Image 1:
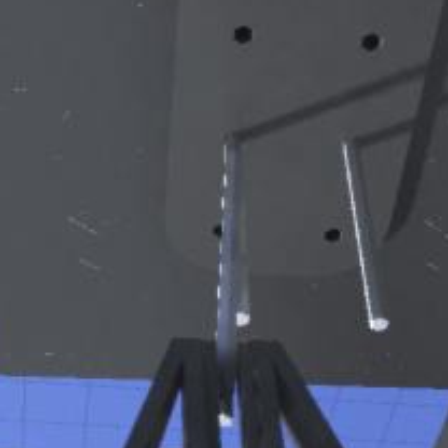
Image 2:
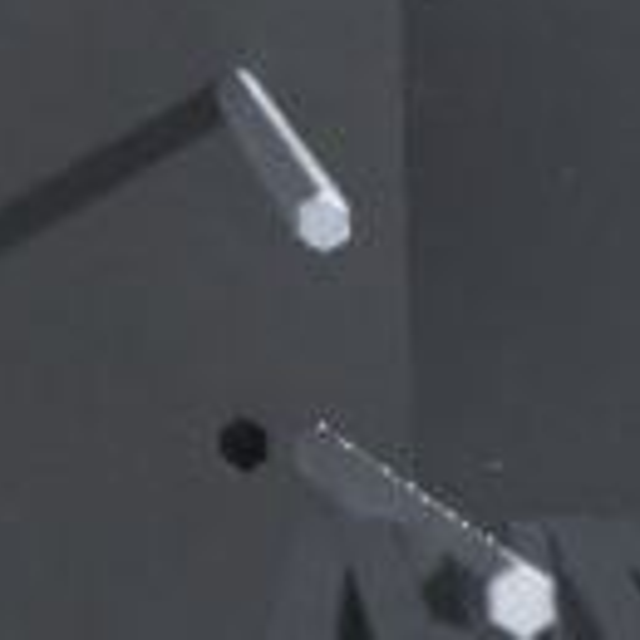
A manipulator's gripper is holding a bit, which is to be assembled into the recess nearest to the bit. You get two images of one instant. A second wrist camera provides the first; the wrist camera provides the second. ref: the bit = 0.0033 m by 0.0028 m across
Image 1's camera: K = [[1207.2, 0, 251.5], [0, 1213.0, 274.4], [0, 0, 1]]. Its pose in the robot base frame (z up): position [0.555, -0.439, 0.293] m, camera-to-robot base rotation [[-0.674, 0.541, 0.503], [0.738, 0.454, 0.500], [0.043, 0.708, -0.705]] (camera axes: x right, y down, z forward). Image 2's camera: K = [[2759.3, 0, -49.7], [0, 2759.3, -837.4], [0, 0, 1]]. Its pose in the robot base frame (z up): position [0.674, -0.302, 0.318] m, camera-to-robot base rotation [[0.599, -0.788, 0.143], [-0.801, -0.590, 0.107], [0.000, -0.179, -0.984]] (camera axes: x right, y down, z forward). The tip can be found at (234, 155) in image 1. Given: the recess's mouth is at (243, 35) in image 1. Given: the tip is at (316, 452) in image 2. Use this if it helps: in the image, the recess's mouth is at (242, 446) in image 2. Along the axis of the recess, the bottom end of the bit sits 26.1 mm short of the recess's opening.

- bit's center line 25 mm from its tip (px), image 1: (229, 274)
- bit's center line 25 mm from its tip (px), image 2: (400, 513)
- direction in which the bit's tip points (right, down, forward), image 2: [-0.05, 0.31, 0.95]
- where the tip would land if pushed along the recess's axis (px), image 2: (268, 349)
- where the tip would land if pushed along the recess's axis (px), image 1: (229, 64)
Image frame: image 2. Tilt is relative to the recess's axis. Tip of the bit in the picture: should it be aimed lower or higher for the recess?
higher
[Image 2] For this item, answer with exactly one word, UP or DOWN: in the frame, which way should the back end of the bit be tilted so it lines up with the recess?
DOWN
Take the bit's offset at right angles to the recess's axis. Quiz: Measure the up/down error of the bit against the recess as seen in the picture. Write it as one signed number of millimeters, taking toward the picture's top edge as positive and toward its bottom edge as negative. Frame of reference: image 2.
+6.5 mm
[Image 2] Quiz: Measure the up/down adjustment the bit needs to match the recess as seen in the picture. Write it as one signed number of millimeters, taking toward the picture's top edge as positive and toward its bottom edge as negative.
-6.5 mm
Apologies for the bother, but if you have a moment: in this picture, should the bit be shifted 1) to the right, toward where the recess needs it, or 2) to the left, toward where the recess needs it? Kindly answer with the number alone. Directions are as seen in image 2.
2
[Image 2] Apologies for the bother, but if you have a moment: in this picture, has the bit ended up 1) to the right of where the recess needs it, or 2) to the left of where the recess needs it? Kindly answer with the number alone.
1
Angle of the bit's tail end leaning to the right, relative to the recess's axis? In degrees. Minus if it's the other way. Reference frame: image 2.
3.0
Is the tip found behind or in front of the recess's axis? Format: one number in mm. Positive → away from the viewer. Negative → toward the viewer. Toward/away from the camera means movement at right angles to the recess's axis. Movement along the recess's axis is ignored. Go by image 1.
6.1
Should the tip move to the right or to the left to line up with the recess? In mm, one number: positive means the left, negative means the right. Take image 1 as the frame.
-2.9
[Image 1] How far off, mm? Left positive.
2.9 mm
